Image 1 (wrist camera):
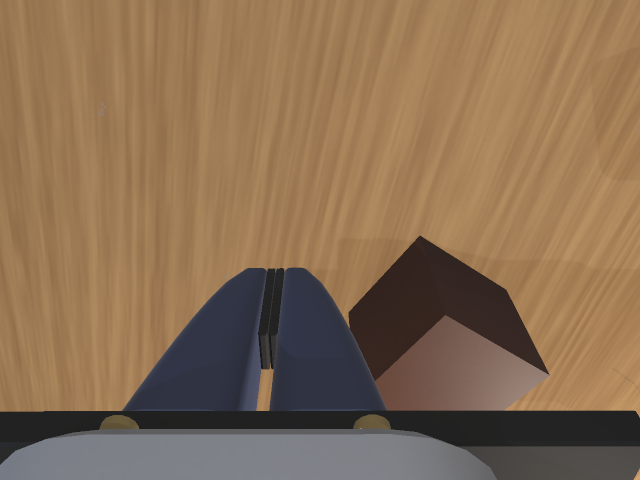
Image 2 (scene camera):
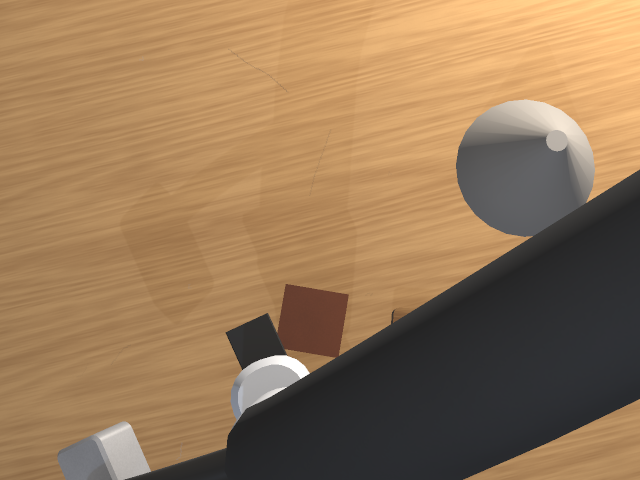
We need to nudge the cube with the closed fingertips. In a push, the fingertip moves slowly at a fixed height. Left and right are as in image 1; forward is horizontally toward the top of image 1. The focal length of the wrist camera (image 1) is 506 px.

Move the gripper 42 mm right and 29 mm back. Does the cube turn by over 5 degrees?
No.

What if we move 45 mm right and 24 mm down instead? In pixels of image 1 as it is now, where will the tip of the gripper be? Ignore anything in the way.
(447, 231)

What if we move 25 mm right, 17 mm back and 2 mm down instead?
(380, 333)
